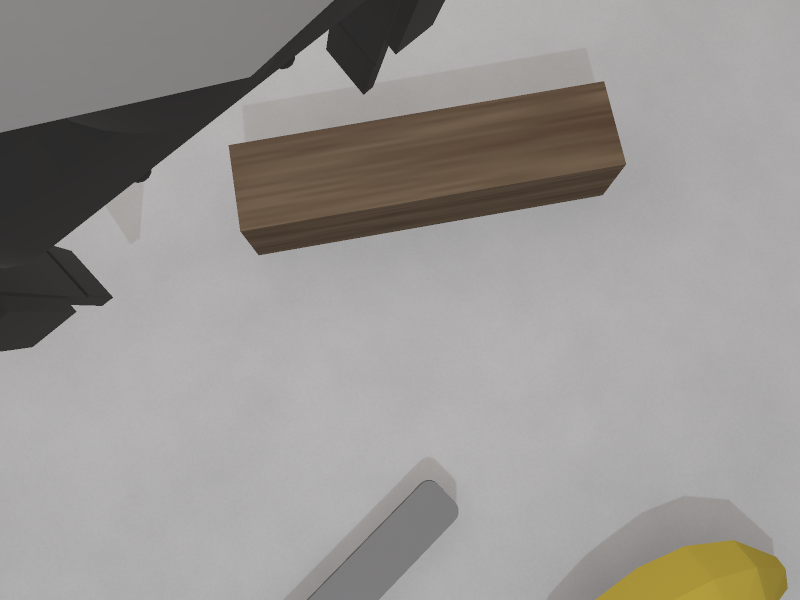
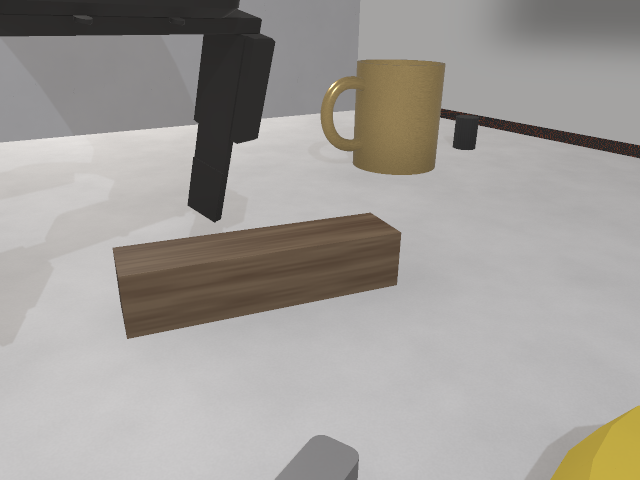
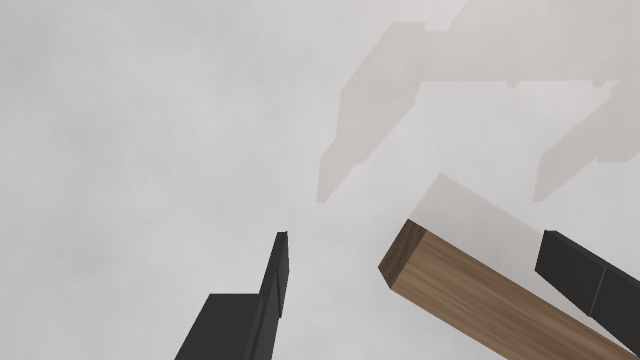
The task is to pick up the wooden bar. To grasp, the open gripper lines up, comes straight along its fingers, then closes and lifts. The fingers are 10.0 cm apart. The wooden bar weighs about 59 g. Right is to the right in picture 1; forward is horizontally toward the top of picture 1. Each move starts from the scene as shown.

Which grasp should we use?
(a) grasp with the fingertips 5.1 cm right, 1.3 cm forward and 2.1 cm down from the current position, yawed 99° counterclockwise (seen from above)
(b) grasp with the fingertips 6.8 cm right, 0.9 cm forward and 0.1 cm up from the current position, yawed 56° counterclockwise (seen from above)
(a)

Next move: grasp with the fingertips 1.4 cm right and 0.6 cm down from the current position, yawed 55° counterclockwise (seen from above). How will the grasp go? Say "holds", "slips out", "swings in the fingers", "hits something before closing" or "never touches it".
holds

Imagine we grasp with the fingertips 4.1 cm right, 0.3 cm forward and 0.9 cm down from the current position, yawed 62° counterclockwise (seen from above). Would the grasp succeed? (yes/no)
yes

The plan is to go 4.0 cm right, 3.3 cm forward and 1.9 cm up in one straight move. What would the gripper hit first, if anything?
Nothing

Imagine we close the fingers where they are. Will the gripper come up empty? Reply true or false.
true

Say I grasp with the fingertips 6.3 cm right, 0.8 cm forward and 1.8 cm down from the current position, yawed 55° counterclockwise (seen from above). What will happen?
It's held firmly, and lifts cleanly.

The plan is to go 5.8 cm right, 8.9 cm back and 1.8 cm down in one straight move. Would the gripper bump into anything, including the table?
Yes.

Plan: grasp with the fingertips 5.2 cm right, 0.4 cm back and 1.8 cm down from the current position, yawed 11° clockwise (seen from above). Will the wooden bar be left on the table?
Yes

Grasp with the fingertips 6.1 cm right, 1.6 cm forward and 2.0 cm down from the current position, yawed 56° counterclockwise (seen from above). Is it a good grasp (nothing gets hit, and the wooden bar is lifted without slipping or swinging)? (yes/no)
yes

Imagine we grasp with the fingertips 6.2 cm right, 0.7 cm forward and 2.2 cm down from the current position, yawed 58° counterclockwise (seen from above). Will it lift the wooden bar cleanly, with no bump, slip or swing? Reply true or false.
true
